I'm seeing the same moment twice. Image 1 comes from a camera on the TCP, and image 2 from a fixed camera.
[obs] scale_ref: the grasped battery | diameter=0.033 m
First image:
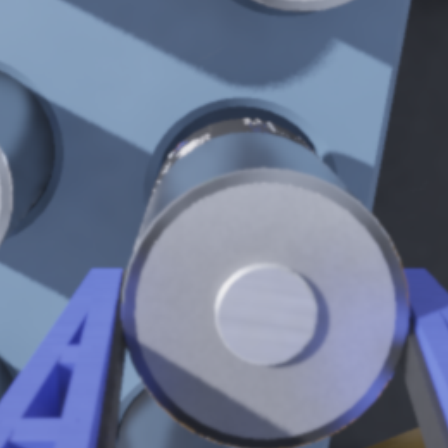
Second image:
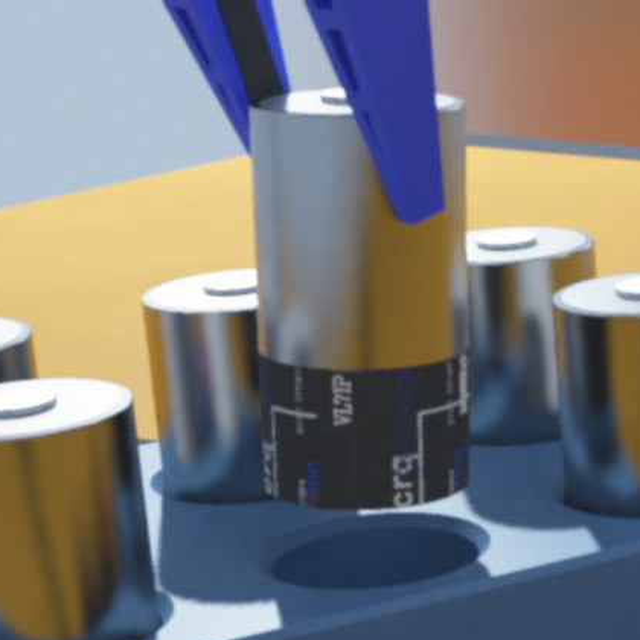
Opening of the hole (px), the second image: [374, 548]
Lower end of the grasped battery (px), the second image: [367, 482]
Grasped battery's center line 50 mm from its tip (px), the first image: [259, 285]
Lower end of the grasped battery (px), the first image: [243, 209]
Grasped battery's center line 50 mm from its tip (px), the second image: [359, 172]
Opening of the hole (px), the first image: [241, 194]
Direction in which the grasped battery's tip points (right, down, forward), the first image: [0.00, -0.07, 1.00]
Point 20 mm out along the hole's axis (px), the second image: [363, 430]
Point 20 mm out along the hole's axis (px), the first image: [244, 222]
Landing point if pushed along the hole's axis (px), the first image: [241, 194]
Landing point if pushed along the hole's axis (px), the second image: [374, 549]
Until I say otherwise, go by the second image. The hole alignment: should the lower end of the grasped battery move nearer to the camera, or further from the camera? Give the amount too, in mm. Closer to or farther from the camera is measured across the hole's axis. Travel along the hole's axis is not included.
0 mm
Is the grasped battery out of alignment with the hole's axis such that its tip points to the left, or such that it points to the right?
Left
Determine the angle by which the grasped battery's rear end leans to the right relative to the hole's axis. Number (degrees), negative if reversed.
+4
